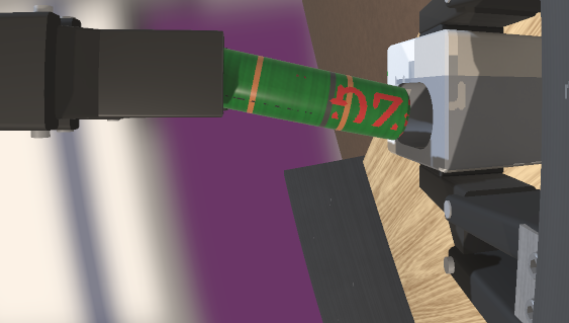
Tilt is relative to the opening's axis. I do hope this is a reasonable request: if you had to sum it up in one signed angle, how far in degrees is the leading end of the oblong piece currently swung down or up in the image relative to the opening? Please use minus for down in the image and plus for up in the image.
-12°

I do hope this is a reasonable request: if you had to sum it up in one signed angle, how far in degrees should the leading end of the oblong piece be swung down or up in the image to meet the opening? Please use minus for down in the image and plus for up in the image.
+12°
